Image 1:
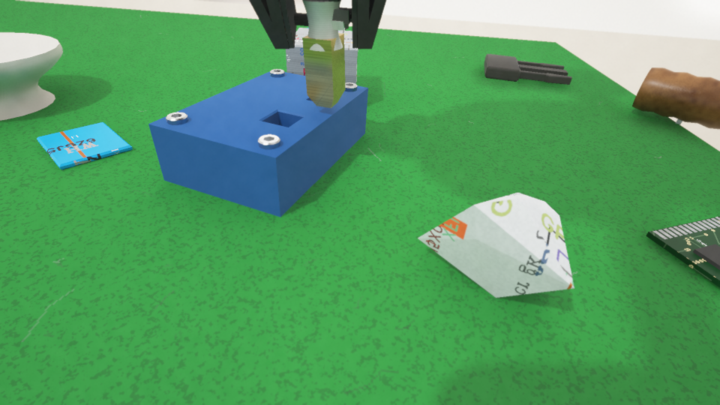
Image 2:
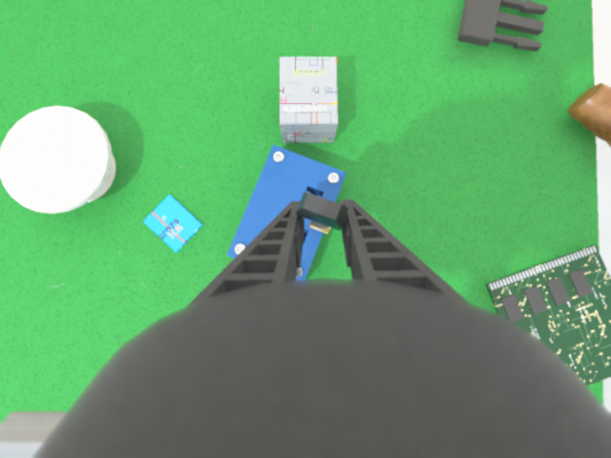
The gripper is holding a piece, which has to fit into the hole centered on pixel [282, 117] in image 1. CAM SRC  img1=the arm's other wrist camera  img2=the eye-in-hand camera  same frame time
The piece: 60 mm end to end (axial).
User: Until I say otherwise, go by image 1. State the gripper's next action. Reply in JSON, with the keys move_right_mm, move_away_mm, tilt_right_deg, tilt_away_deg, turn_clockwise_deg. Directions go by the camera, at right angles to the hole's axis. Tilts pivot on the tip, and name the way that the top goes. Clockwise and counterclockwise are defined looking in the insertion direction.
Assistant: {"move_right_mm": -14.0, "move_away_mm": -4.3, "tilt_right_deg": 3, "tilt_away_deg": 1, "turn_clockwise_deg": 1}
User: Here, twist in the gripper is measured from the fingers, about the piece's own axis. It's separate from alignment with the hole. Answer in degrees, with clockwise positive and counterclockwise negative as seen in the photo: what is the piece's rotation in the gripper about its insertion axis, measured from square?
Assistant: +22°
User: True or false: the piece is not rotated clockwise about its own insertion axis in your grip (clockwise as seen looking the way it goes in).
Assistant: False
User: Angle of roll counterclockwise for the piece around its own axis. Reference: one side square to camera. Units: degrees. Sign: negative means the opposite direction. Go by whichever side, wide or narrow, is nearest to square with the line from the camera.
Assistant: -27
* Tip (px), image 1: (327, 104)
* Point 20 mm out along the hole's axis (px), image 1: (278, 50)
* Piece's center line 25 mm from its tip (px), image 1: (322, 19)
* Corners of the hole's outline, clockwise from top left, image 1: (260, 120), (277, 110), (303, 115), (287, 126)
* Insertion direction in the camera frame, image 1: [-0.06, 0.82, 0.57]
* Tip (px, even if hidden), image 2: (322, 223)
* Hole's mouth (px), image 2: (296, 235)
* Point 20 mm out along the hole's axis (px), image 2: (295, 232)
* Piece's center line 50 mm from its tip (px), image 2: (321, 210)
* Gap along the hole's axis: 2.9 mm
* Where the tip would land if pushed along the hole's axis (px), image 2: (322, 223)
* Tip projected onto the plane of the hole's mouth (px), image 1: (327, 112)
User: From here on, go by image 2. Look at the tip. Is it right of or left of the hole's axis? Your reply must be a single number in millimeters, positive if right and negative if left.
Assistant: 13.3
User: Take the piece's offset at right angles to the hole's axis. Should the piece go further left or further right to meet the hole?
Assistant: left
